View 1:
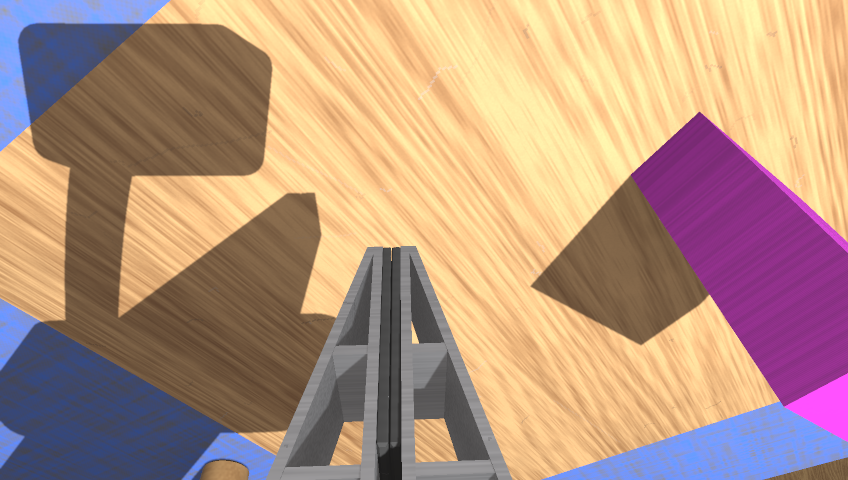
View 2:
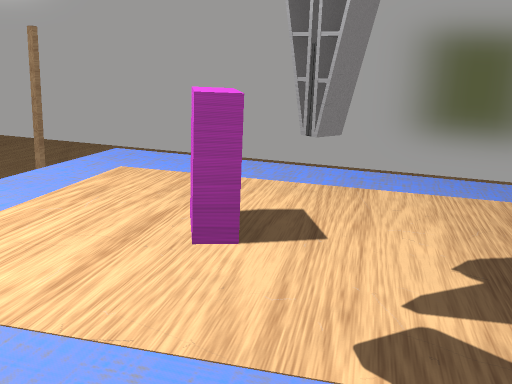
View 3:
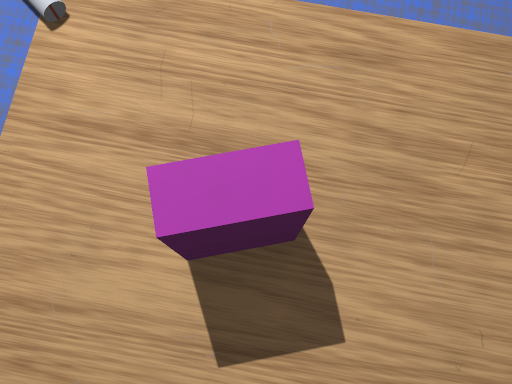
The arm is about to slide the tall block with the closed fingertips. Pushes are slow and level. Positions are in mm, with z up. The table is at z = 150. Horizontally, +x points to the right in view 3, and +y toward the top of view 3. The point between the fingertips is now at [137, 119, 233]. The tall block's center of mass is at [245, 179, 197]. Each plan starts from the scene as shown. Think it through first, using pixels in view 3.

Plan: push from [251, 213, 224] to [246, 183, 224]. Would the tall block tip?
Center of mass: [233, 210]
Path: [245, 126] to [233, 190]
The push is 74 mm up, and the edge of the base is 17 mm past the center of mass.
Tipping takes table friction over about 0.2, and most tables have more.
Answer: Yes

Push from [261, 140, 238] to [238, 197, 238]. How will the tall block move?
Center of mass: [233, 210]
Path: [269, 286] to [213, 151]
The push is 88 mm up, and the edge of the base is 15 mm past the center of mass.
Tipping takes table friction over about 0.2, and most tables have more.
Answer: It starts to tip over.
